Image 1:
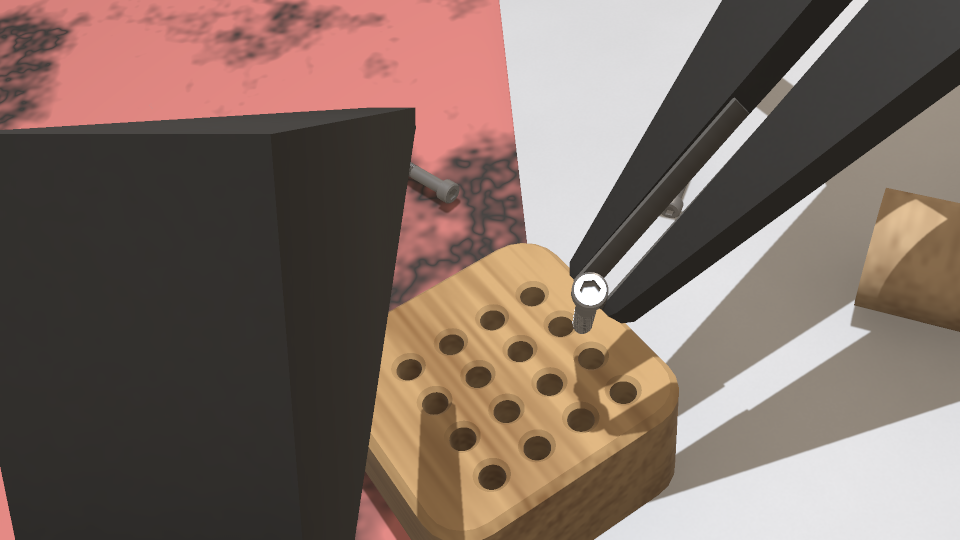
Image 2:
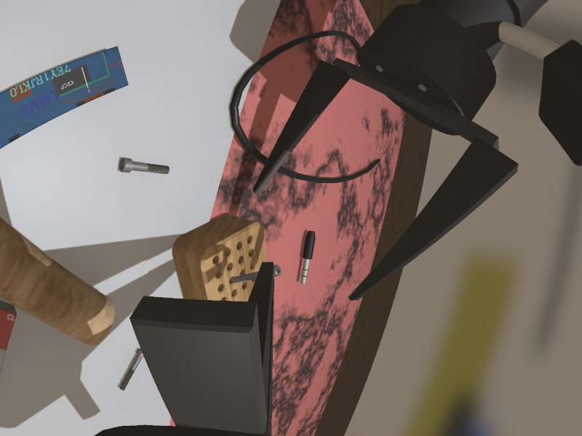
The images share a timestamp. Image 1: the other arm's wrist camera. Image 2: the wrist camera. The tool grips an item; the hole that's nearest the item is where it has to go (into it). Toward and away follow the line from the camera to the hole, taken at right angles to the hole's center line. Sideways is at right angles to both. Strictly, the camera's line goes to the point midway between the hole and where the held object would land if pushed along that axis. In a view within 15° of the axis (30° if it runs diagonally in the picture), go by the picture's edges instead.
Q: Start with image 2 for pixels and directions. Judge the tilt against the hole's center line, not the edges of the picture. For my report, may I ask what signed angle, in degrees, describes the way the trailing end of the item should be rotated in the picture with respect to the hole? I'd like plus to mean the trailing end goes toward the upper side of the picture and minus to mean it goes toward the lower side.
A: -26°

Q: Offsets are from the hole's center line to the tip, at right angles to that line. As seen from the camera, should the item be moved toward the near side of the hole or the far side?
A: near

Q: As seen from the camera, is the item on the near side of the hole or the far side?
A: far

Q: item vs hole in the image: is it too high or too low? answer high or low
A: high
